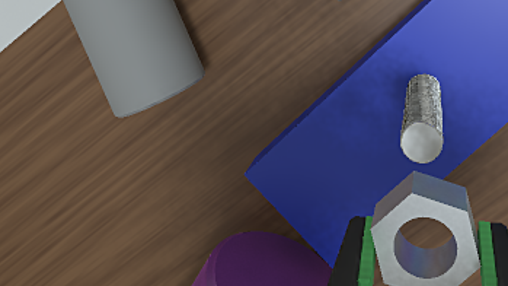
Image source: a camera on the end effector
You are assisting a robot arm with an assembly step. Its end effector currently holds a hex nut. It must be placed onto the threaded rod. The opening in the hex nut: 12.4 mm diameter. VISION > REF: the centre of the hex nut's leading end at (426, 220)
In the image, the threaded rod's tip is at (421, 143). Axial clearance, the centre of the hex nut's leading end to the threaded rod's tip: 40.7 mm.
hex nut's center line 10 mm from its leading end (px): (425, 247)
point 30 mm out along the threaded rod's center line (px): (419, 195)
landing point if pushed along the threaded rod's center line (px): (428, 143)
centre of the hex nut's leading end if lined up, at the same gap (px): (418, 220)
